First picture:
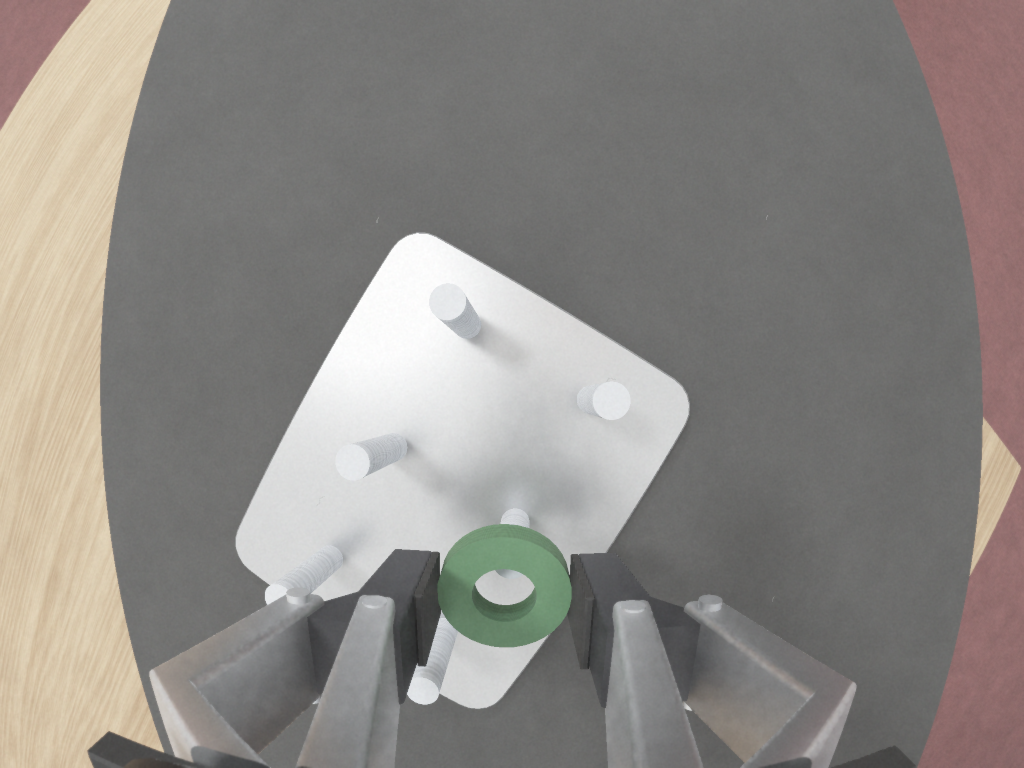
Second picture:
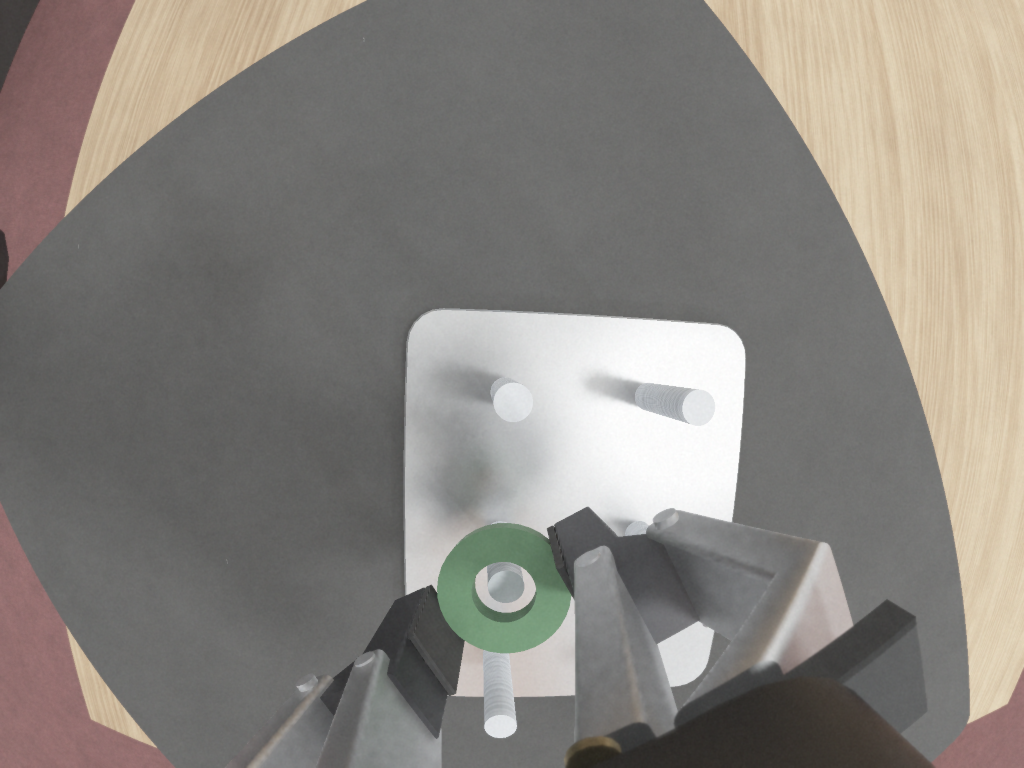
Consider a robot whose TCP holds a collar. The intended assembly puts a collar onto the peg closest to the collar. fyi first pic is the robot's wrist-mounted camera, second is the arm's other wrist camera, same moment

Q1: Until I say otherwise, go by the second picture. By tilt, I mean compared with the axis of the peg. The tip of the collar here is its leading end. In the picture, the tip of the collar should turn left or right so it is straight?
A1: left
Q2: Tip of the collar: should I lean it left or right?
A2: Left.
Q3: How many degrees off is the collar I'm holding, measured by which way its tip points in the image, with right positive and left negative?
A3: 5°
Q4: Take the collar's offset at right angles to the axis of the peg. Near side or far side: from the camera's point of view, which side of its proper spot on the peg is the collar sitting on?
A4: Near side
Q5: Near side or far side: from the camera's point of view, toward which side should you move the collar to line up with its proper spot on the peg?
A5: Far side
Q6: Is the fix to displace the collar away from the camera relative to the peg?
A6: Yes
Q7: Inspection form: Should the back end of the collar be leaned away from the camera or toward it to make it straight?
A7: The back end should be leaned 10° away from the camera.
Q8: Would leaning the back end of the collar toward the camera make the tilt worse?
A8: Yes
